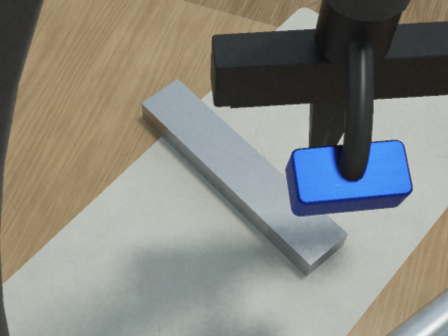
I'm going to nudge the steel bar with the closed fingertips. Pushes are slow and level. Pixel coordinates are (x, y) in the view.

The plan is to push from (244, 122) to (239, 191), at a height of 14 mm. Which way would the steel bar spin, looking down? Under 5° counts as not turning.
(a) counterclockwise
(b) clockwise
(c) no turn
c
